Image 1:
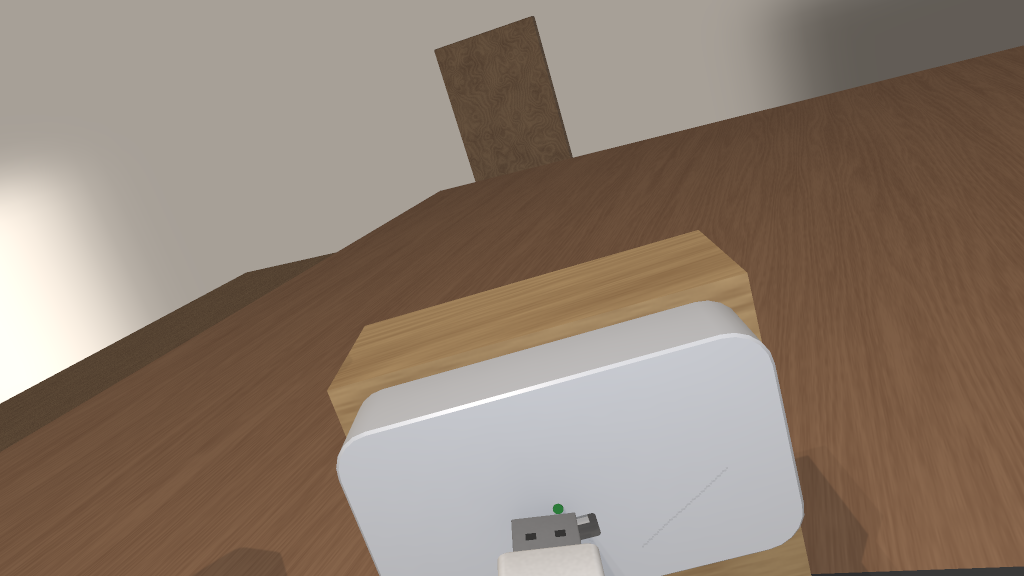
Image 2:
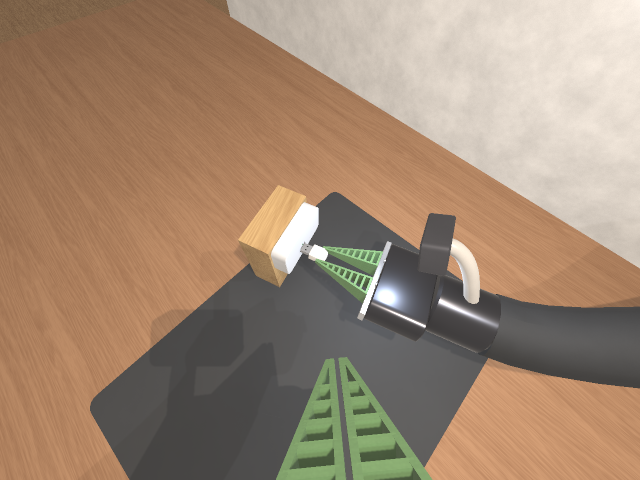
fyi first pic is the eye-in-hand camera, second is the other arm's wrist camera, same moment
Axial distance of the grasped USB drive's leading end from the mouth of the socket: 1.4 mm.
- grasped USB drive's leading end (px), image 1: (544, 525)
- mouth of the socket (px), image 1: (565, 531)
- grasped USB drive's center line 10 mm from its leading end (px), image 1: (548, 561)
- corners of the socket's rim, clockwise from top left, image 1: (529, 528), (594, 512), (601, 534), (537, 551)
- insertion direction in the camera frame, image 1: [0.00, -0.30, 0.95]
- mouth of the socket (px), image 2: (302, 246)
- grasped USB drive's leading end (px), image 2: (302, 247)
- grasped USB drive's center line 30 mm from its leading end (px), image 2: (324, 257)
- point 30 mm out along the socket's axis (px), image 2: (324, 255)
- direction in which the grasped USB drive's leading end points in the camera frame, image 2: [-0.91, -0.39, 0.16]
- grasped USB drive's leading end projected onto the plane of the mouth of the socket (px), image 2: (301, 246)
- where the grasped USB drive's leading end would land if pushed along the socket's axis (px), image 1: (543, 520)
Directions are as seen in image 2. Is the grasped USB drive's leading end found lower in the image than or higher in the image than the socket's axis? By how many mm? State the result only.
lower, 1.5 mm
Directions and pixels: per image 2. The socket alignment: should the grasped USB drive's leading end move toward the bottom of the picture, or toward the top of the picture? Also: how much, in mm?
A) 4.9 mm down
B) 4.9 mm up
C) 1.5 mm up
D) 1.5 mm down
C
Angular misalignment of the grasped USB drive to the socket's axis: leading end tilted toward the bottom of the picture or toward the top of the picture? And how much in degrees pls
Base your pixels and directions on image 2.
0°
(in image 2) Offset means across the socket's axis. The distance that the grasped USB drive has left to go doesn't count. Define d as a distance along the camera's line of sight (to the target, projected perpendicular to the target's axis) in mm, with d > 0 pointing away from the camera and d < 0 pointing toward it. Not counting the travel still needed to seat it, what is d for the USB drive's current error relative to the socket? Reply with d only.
-4.6
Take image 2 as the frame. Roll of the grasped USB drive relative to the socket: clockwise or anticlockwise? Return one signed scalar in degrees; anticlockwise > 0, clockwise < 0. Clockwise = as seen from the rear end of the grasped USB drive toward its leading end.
-11
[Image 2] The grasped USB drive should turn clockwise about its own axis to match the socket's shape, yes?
no
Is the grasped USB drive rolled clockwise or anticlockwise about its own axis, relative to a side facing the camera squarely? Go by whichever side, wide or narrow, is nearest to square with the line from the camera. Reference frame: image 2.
clockwise
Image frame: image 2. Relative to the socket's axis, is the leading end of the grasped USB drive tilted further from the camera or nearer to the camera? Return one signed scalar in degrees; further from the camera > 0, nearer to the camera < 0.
-3
